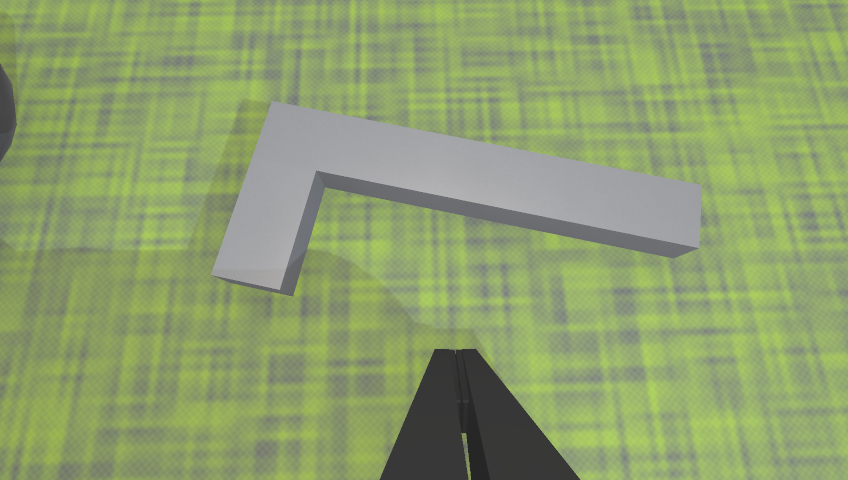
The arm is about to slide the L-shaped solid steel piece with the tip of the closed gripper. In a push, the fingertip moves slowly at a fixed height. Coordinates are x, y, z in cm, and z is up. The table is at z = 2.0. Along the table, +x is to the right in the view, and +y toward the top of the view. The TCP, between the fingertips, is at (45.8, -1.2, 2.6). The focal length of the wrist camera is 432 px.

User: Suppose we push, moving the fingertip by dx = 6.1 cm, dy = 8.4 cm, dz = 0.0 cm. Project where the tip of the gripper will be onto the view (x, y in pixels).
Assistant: (629, 103)

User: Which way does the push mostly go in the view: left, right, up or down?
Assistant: up

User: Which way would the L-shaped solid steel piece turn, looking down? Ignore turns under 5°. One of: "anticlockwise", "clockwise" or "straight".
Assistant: anticlockwise
